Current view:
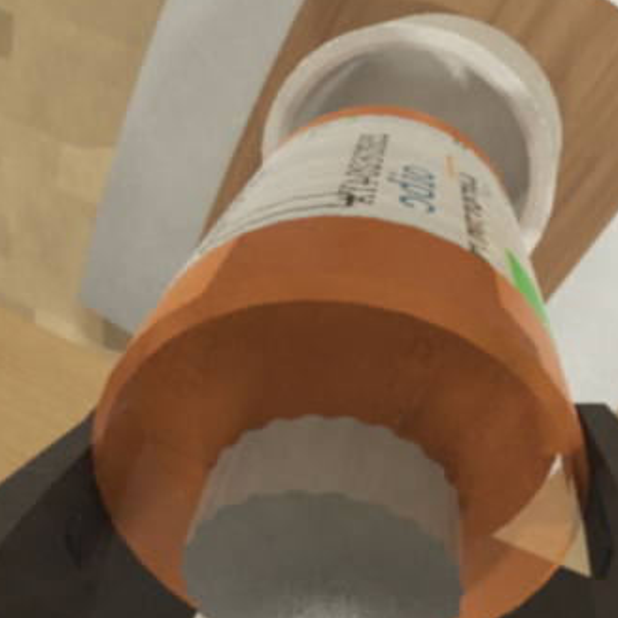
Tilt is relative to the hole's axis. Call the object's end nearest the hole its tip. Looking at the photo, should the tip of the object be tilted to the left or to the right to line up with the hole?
To the right.
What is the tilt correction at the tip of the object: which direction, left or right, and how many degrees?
Right, 12°
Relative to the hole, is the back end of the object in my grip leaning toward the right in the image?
Yes
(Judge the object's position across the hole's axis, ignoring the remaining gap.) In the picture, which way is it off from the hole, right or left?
left
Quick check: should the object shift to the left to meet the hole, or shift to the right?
It should shift to the right.
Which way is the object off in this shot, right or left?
It's off to the left.
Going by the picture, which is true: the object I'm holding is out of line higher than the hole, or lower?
lower
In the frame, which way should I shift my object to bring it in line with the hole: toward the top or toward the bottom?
top
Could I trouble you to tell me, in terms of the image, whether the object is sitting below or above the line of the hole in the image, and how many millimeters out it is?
Below, 10.3 mm
